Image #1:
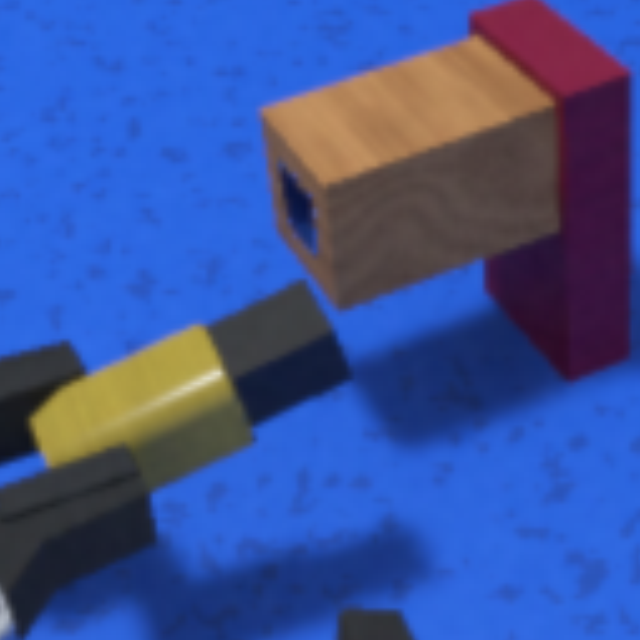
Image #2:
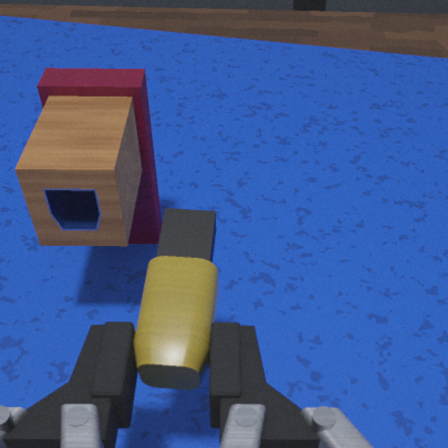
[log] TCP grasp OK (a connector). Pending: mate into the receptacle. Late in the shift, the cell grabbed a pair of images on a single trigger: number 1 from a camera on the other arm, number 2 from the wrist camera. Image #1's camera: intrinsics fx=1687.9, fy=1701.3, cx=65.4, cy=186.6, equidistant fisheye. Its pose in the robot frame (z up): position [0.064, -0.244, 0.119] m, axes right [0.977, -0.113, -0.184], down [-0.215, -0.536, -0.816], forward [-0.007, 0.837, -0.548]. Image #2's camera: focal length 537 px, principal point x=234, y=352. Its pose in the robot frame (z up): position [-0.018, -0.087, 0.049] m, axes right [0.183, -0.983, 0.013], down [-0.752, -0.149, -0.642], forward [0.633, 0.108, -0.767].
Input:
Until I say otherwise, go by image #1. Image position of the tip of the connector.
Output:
x=331, y=332

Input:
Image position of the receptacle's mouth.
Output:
x=298, y=210

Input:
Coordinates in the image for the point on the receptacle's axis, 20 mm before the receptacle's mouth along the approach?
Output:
x=185, y=249

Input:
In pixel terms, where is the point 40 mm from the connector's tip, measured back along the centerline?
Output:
x=84, y=451

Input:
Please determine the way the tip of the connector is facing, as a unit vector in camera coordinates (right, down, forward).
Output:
[0.90, -0.43, -0.03]

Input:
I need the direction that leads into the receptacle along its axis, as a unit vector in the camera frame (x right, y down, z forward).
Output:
[0.94, -0.31, 0.15]

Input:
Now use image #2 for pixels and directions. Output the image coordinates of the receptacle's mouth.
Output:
x=74, y=210

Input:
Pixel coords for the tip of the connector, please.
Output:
x=192, y=224

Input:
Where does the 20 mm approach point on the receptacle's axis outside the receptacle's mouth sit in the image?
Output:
x=60, y=256

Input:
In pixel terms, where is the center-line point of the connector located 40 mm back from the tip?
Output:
x=172, y=357

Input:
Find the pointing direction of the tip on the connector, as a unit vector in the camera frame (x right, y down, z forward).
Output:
[0.08, -0.88, 0.47]

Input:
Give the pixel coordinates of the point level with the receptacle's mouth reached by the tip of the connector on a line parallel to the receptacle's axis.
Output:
x=193, y=204

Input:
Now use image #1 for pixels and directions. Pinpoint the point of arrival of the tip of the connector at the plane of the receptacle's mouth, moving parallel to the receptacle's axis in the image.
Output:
x=387, y=310

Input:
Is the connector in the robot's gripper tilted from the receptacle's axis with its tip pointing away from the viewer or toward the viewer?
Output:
Toward

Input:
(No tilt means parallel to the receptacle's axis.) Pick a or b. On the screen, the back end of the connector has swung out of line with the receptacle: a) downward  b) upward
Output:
a

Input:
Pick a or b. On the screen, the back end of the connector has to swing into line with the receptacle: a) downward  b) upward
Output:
b

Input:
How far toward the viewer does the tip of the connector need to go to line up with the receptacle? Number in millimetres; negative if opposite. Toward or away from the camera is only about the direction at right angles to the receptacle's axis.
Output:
-27

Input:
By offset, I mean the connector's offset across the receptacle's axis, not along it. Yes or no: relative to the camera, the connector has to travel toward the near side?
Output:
No

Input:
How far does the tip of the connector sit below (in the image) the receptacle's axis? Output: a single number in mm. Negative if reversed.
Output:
19
